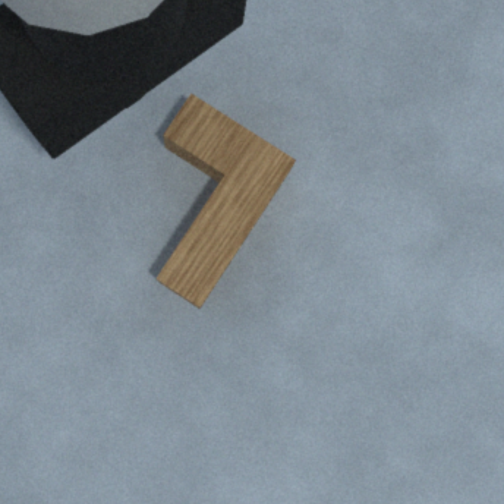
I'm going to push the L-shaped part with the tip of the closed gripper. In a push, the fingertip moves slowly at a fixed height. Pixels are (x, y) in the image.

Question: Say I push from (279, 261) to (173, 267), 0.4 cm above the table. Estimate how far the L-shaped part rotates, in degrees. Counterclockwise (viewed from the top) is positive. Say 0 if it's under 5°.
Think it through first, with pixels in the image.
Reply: In the image, it goes mostly left.
The center of mass is at (220, 198).
The push's line passes below the center of mass.
Pushing left, below the center of mass, turns it clockwise.
Answer: -31
